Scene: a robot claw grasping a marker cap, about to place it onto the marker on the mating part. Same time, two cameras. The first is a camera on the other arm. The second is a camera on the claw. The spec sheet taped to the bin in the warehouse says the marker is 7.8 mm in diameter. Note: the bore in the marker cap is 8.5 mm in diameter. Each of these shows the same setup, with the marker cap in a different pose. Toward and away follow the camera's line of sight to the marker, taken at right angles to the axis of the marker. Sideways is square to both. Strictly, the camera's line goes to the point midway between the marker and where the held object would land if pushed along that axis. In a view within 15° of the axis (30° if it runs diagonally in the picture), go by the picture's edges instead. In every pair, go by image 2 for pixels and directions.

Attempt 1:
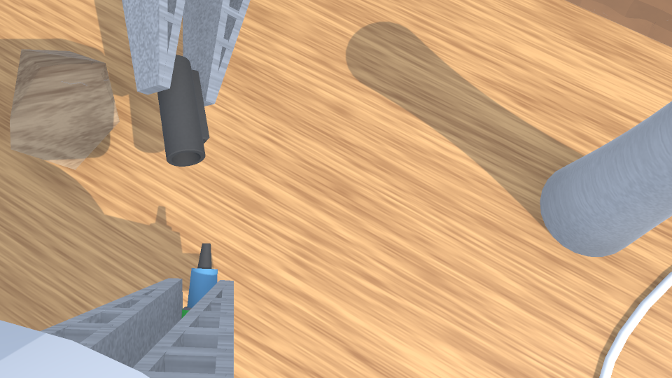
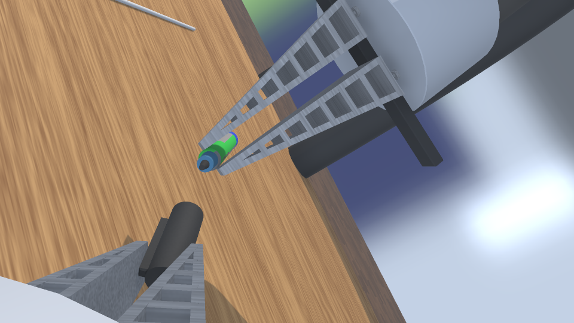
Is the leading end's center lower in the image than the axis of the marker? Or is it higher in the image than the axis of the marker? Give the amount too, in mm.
12 mm lower
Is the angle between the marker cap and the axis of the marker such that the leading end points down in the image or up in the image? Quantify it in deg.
19° up

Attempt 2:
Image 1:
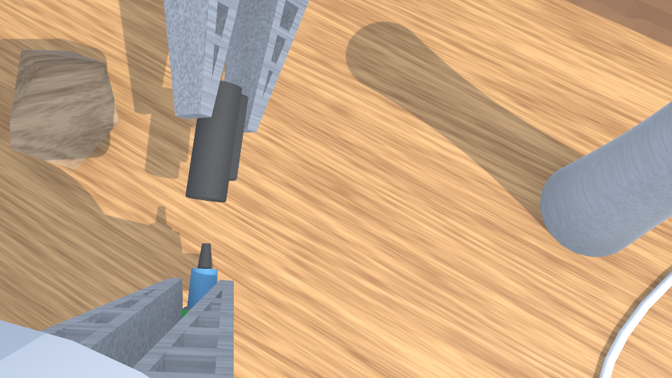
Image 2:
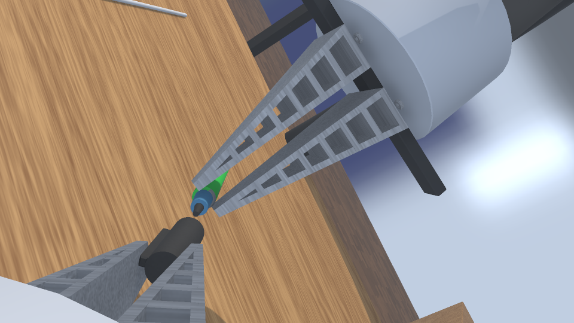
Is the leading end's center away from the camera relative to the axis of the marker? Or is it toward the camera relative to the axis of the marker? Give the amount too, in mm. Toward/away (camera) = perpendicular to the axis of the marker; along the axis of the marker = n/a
2 mm away
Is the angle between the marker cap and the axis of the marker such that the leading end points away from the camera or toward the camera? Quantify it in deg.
5° away

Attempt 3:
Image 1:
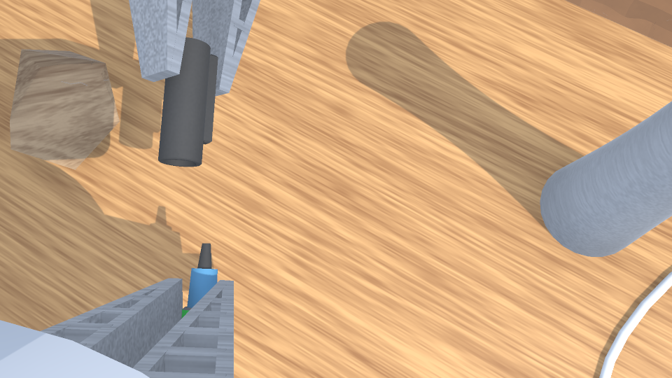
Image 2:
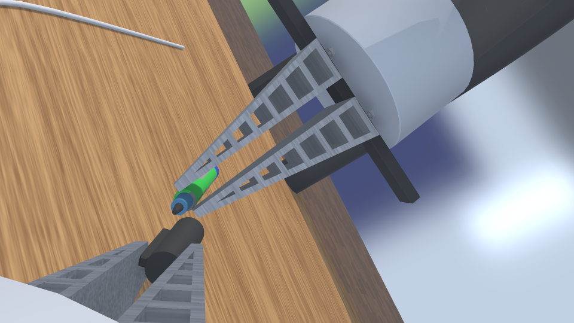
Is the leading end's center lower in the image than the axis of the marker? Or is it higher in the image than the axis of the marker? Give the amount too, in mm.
1 mm lower
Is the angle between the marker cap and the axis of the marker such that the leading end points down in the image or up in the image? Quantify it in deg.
0°

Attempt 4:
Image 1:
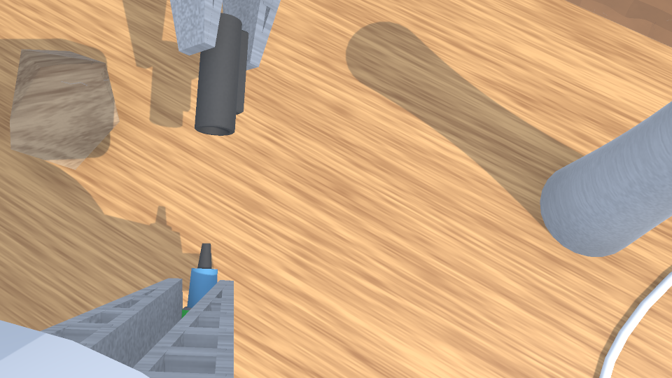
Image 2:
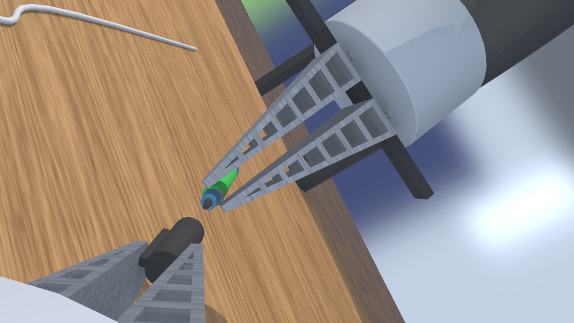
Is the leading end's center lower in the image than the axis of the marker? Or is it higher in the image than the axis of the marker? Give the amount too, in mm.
0 mm
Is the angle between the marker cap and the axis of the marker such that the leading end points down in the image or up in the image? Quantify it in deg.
0°

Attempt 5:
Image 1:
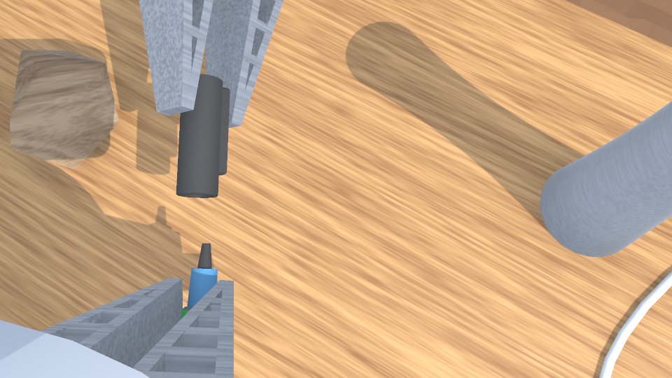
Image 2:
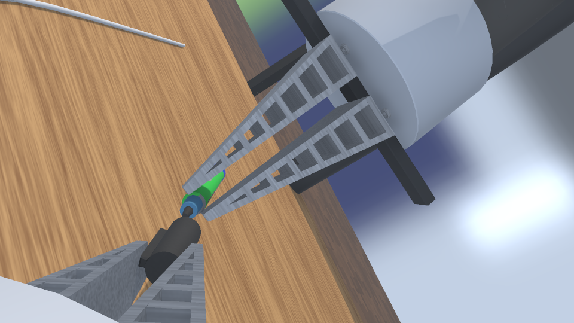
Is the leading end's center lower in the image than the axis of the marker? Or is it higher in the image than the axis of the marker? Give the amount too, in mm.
2 mm lower
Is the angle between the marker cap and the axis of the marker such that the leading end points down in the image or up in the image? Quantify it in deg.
0°
